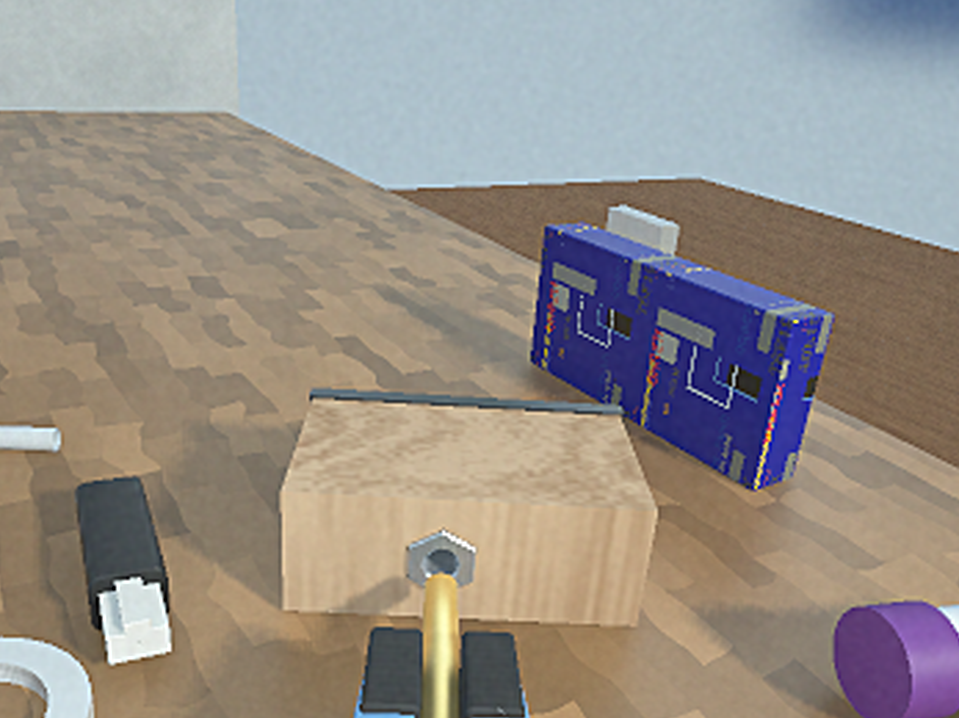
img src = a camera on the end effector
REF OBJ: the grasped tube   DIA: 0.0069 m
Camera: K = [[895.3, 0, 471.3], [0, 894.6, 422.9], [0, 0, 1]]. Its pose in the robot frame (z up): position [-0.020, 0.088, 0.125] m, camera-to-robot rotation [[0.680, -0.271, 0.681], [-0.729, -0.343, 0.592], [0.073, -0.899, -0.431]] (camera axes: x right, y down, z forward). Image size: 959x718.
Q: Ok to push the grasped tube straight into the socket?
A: Yes. It's lined up and straight, so guide it straight in.
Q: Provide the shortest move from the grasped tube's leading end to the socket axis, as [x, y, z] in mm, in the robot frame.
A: [0.0, 0.0, 0.1]
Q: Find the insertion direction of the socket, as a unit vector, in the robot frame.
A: [0.72, 0.70, 0.00]
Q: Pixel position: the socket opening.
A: [441, 565]
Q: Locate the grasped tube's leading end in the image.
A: [440, 587]
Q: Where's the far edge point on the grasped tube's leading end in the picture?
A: [440, 601]
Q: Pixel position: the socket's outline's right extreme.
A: [458, 565]
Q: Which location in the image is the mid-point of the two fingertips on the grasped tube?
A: [440, 670]
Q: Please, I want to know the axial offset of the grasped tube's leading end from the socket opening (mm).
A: 7.7
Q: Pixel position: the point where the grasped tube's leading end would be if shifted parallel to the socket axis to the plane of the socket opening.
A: [441, 565]
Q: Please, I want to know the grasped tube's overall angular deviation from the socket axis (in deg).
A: 0
